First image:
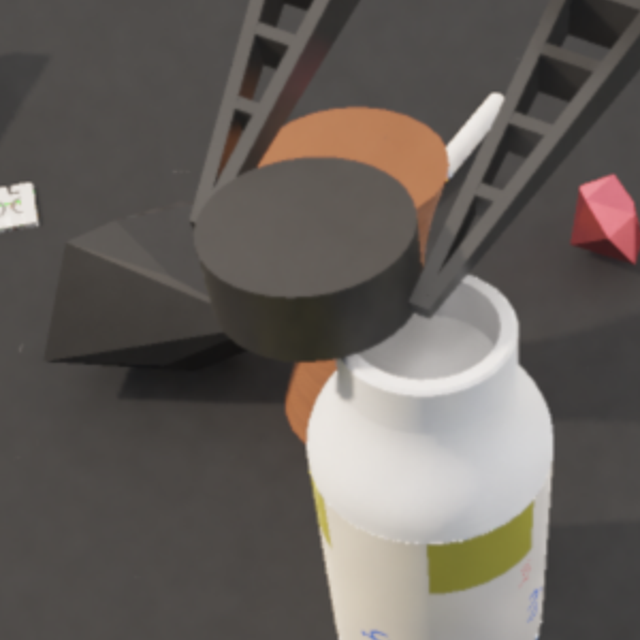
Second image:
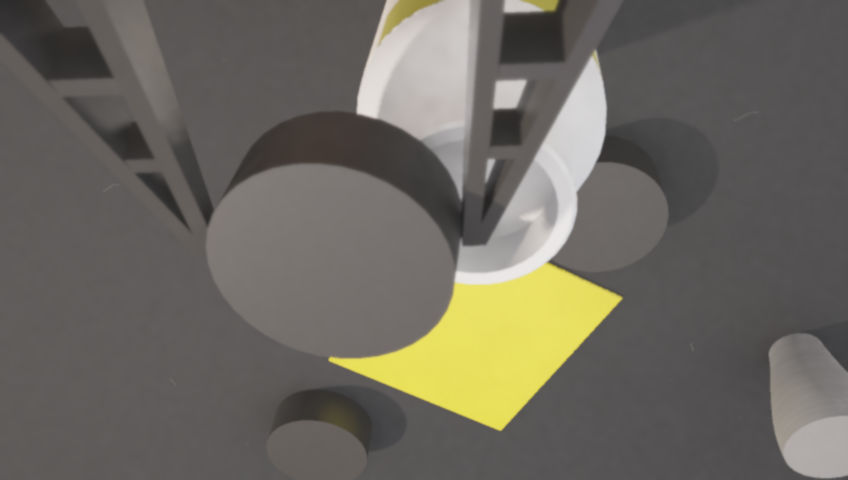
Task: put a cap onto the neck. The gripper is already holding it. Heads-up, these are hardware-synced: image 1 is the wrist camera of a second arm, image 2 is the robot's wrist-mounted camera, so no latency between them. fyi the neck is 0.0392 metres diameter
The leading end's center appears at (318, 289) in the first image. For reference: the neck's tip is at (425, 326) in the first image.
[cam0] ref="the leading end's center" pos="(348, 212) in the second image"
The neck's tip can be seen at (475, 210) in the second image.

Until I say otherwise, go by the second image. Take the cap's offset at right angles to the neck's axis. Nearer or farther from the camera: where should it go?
nearer
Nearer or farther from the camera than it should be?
farther
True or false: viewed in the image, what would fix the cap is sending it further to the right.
True
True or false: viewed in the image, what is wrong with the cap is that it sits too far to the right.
False
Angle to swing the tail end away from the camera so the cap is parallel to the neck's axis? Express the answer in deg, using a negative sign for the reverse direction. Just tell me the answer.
-1.0
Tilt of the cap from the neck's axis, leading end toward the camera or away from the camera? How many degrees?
1.0° toward
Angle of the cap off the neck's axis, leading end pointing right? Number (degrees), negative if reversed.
1.9
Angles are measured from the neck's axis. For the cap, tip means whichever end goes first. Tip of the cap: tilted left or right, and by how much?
Right by 1.9°
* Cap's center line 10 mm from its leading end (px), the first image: (311, 252)
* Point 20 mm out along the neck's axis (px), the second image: (472, 275)
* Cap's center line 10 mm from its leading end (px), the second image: (338, 243)
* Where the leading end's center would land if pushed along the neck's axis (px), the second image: (350, 206)
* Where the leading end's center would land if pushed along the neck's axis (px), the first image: (319, 296)
